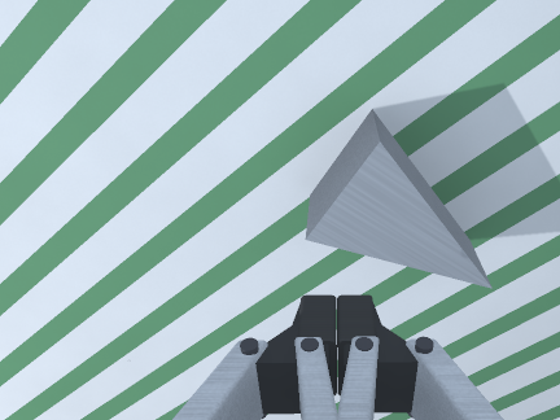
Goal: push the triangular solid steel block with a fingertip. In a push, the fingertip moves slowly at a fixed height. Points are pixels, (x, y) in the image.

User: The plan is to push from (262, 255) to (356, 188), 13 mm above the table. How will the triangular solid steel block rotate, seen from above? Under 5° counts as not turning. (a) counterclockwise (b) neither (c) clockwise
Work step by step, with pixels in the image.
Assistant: In the image, it goes mostly right.
The center of mass is at (390, 204). Projected to the push's height, it's at (389, 198).
The push's line passes above the center of mass.
Pushing right, above the center of mass, turns it clockwise.
Answer: c
